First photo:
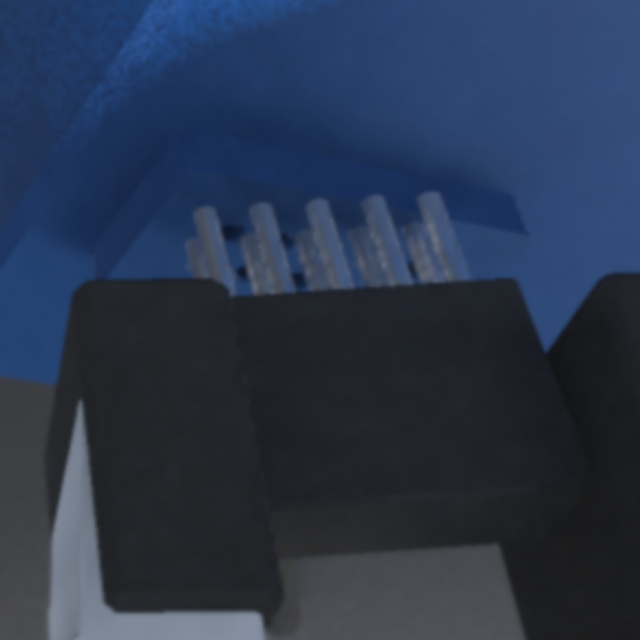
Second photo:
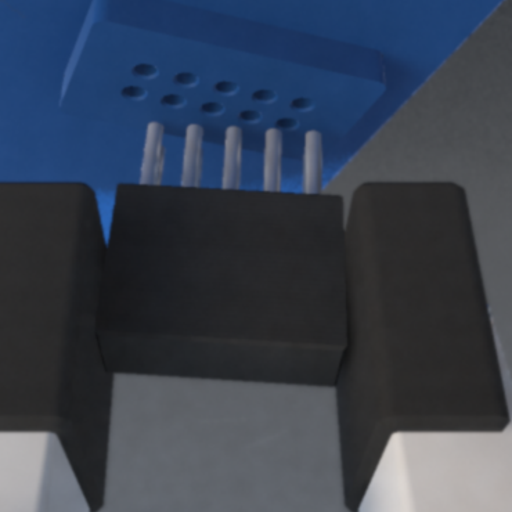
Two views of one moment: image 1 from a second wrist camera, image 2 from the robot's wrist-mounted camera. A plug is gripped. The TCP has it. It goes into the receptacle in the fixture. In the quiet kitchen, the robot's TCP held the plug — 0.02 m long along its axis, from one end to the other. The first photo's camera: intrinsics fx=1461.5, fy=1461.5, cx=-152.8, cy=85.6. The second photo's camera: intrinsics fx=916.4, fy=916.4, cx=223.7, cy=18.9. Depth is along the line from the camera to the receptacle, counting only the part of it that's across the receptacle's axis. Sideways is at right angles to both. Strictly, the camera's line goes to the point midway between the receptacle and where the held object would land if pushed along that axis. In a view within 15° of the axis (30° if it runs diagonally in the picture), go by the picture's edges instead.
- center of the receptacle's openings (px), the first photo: (310, 267)
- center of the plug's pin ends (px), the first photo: (310, 220)
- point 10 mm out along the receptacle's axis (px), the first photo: (346, 401)
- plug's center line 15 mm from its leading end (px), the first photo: (377, 442)
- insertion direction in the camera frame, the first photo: [-0.01, -0.75, 0.67]
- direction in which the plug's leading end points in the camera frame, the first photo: [-0.06, -0.78, 0.62]
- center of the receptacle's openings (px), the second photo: (218, 99)
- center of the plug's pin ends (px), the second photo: (234, 142)
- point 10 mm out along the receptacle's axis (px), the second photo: (215, 206)
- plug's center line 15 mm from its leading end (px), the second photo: (223, 300)
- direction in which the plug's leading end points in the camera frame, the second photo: [0.06, -0.75, 0.66]
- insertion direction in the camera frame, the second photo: [0.02, -0.79, 0.61]
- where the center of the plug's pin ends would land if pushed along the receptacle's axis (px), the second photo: (234, 136)
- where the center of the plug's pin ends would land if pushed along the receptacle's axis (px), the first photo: (308, 212)
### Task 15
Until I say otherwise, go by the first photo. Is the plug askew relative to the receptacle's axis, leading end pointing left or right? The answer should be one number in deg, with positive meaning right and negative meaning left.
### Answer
-1
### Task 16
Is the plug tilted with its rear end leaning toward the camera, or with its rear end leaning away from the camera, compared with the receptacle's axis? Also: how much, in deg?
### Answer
away, 4°
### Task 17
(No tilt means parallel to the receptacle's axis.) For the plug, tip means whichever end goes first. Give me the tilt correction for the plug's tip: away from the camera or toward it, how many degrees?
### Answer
Away from the camera, 4°
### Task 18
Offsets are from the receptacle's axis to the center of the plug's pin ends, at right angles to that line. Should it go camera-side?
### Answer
No.
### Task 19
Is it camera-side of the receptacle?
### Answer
Yes.
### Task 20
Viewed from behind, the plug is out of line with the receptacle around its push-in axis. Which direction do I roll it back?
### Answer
Clockwise
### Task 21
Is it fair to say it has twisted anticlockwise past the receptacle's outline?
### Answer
Yes
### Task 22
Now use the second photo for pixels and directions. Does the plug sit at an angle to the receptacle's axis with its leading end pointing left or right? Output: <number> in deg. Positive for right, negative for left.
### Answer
+3
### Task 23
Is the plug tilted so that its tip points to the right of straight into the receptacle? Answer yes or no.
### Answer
yes
